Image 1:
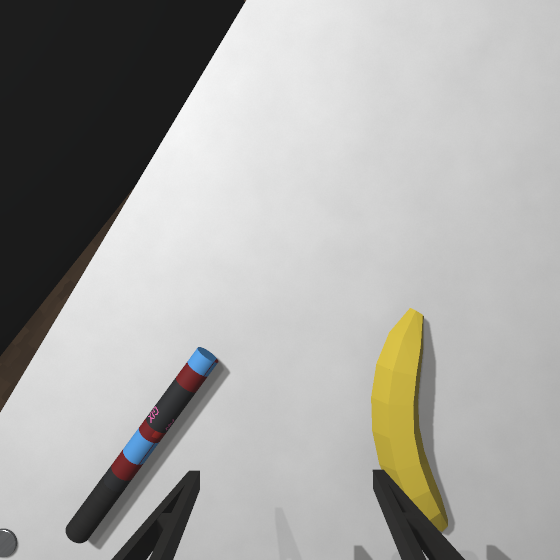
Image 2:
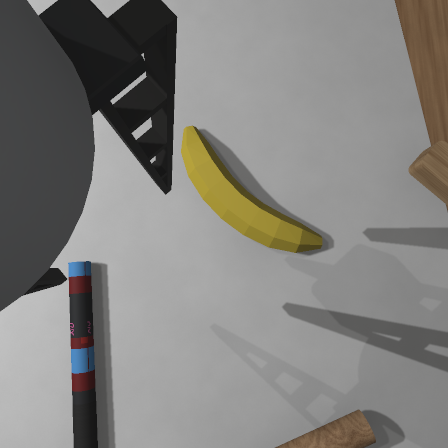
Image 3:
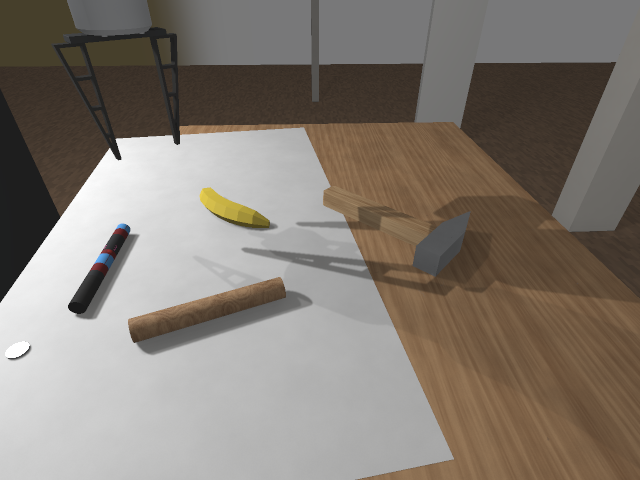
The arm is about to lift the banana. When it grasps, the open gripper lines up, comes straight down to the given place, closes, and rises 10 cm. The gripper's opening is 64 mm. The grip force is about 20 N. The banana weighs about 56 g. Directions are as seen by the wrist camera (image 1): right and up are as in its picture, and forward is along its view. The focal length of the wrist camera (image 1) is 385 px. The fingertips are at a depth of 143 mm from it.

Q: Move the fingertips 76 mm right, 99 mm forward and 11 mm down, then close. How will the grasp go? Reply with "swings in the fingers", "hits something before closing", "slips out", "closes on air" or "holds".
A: holds
